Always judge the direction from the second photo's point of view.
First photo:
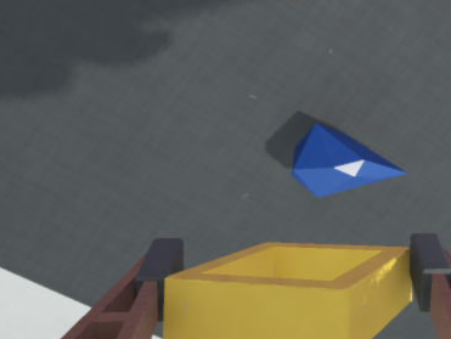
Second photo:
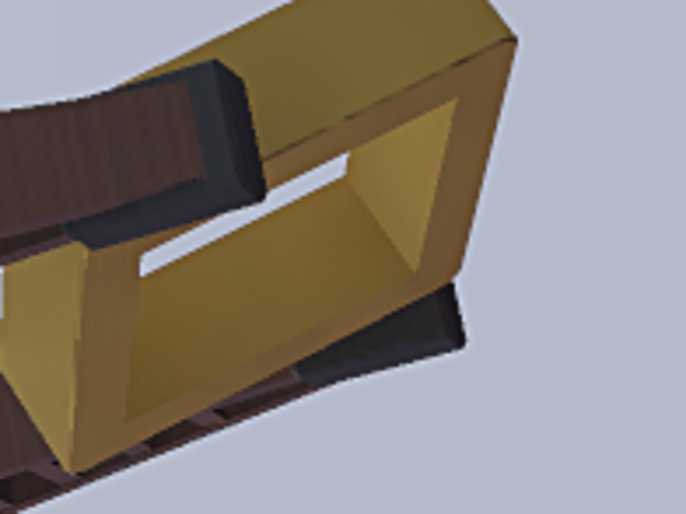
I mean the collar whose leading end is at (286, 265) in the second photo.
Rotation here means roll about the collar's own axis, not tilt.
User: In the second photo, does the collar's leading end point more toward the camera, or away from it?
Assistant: Toward
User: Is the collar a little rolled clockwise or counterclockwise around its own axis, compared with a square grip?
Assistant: Clockwise
